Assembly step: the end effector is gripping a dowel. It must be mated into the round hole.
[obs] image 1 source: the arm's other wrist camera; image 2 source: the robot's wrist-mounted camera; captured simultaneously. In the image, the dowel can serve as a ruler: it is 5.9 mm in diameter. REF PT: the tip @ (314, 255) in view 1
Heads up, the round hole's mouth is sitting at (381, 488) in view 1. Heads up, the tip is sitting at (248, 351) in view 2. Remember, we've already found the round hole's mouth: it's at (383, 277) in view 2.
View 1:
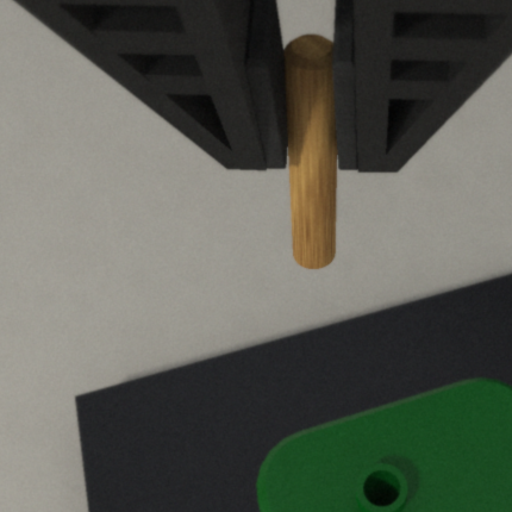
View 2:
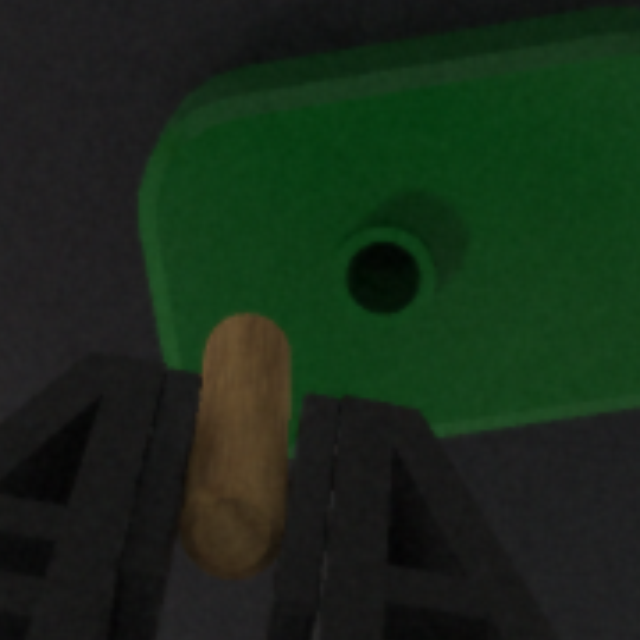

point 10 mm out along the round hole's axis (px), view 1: (383, 466)
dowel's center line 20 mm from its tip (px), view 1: (312, 156)
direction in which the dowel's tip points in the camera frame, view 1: [-0.07, 0.66, 0.75]
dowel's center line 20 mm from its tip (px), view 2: (240, 440)
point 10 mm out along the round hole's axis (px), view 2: (383, 304)
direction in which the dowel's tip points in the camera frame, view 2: [0.04, -0.13, 0.99]
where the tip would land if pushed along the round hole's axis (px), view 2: (284, 176)
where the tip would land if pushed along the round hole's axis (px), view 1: (326, 447)
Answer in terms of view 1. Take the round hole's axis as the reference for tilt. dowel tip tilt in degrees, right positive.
-2
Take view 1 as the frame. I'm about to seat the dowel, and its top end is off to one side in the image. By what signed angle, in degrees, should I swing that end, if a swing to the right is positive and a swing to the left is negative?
-2°
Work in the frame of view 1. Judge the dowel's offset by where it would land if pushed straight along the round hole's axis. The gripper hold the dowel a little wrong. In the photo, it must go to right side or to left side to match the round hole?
Right side
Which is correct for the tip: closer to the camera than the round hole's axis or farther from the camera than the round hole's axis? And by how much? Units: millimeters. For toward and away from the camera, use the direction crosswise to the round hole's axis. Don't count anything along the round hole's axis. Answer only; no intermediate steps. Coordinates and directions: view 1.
8 mm farther
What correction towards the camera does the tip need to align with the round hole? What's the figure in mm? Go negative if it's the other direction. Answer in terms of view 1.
8
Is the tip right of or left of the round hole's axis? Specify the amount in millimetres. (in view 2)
9 mm left
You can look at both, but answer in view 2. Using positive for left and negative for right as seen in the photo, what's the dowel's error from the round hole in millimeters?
+9 mm
